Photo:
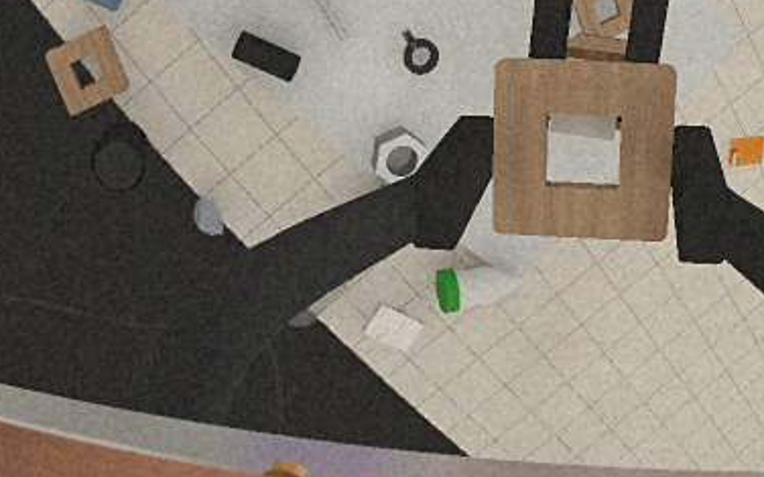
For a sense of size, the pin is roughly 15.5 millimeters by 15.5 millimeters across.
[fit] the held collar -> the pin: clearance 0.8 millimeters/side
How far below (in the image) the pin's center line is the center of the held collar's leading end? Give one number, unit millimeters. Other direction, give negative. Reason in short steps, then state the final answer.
Leading end at (583, 147), pin at (585, 104)
Gap along the axis ≈ 1.5 mm
Pushed straight on, it lands at (584, 146)
Its miss has a component of 42.2 px down in the image
Scale that way ≈ 4.2 px/mm
Offset = 42.2 / 4.2 = 10.0 mm
Answer: +10.0
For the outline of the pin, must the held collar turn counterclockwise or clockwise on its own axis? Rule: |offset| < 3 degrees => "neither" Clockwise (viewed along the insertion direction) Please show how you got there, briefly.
Across its leading end, its midline runs from (497, 143) to (671, 151)
Matched to the pin, that would run from (497, 135) to (670, 159)
So it's rolled about 5° counterclockwise
Answer: Clockwise
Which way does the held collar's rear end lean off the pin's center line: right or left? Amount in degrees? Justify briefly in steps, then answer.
Leading end at (583, 147)
10 mm back along its center line: (581, 156)
If it were straight, that would be at (581, 155)
The difference has a component of 0.3 px left
At about 4.49 px/mm, that's 0.3 / 4.49 = 0.1 mm
Its rear end leans asin(0.1 / 10) = 1° that way, so its leading end points right
Answer: 1 degree left
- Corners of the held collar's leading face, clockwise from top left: (499, 57), (676, 64), (665, 235), (496, 226)
